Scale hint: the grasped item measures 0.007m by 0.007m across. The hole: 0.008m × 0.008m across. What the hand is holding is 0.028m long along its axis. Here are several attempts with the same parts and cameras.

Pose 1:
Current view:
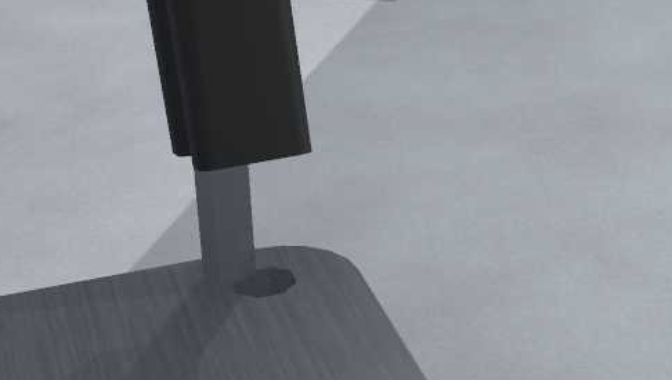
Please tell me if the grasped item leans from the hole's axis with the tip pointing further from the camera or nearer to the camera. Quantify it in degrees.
Further, 10°
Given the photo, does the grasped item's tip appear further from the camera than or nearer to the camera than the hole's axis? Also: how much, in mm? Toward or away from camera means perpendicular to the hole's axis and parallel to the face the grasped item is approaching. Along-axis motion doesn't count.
Further, 3 mm
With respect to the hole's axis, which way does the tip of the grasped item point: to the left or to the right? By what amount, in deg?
Left, 2°
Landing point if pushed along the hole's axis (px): (230, 274)
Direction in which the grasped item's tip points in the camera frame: [0.06, 0.83, 0.55]
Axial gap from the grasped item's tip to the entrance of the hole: 1 mm

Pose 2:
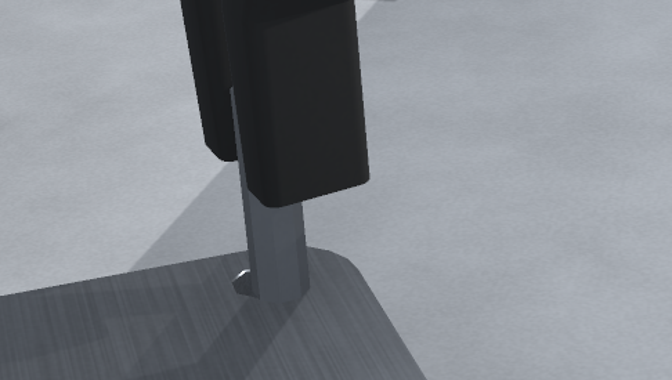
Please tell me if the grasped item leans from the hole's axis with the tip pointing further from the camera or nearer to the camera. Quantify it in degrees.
0°
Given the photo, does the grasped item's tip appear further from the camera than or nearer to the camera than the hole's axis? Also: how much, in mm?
Nearer, 3 mm
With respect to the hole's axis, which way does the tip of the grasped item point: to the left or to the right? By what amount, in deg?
0°
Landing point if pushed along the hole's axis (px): (281, 290)
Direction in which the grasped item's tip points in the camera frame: [0.10, 0.91, 0.39]
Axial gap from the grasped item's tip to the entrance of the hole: 0 mm

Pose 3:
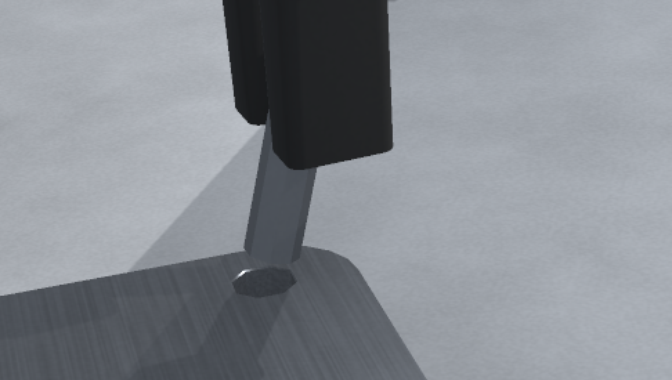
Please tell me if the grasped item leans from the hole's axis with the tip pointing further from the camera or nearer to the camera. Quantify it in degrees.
Nearer, 4°
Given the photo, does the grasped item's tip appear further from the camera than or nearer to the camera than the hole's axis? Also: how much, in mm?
Further, 2 mm
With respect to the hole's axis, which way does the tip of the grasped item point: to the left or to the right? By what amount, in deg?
Left, 15°
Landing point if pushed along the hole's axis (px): (273, 274)
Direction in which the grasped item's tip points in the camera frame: [-0.16, 0.93, 0.32]
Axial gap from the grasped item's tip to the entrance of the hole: 3 mm

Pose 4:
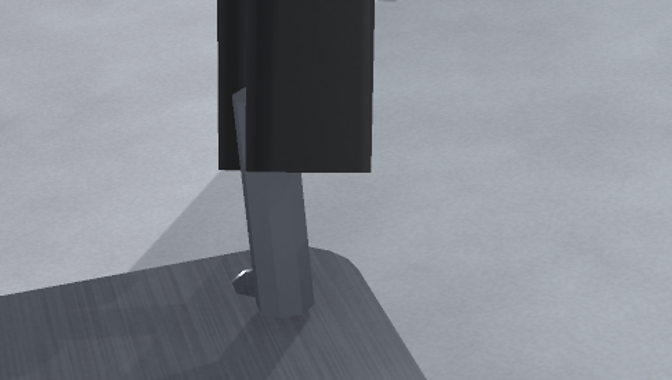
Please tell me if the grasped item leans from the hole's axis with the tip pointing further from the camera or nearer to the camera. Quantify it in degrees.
Nearer, 3°
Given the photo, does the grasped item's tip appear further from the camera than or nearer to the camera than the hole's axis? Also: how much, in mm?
Nearer, 9 mm
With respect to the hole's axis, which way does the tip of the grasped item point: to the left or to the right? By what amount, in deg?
0°
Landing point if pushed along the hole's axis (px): (285, 310)
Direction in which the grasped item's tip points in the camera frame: [0.11, 0.93, 0.35]
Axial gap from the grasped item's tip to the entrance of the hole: 1 mm

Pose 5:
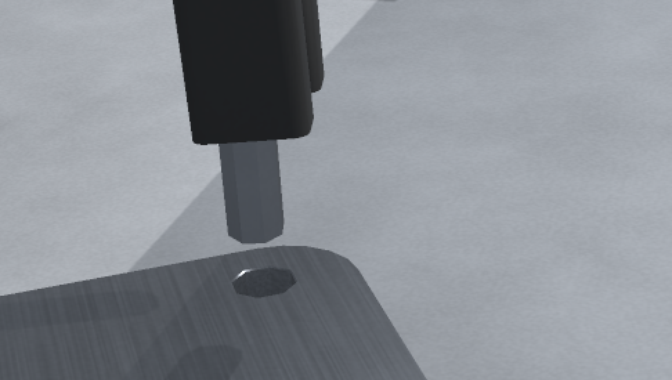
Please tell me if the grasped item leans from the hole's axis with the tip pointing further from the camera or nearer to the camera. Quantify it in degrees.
Further, 6°
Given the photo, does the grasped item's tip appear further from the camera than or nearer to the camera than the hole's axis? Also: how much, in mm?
Nearer, 3 mm
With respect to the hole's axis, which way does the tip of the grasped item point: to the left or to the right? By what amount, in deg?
Left, 1°
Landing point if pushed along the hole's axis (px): (263, 292)
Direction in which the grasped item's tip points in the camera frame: [0.09, 0.87, 0.49]
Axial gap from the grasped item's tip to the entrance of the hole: 9 mm

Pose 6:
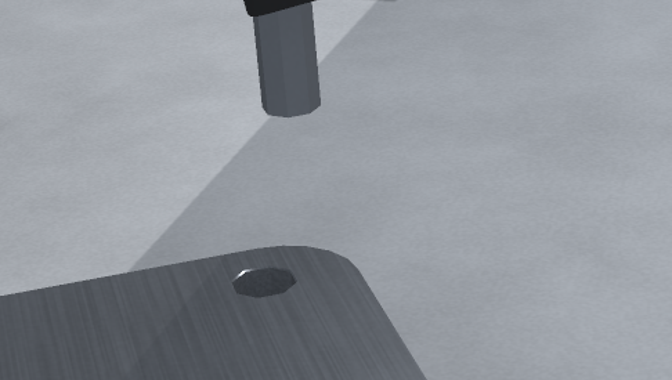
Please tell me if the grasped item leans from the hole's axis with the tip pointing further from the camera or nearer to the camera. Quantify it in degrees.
0°
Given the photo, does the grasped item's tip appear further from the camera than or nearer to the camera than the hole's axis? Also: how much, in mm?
Further, 1 mm
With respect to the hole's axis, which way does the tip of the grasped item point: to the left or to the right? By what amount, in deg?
0°
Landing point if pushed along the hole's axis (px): (307, 274)
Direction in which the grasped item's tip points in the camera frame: [0.10, 0.91, 0.39]
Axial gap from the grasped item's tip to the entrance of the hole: 24 mm

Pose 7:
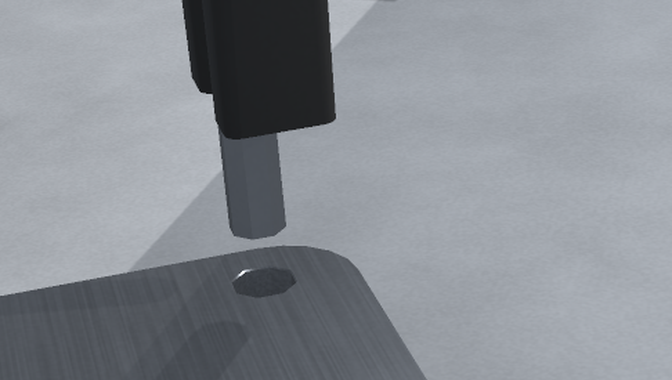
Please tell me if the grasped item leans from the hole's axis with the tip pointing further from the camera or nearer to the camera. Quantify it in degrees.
0°
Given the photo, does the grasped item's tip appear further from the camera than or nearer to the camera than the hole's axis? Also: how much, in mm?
0 mm
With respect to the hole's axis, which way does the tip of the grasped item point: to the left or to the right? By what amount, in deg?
0°
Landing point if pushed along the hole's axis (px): (263, 281)
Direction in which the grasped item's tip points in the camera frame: [0.10, 0.91, 0.39]
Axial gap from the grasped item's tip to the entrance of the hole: 8 mm
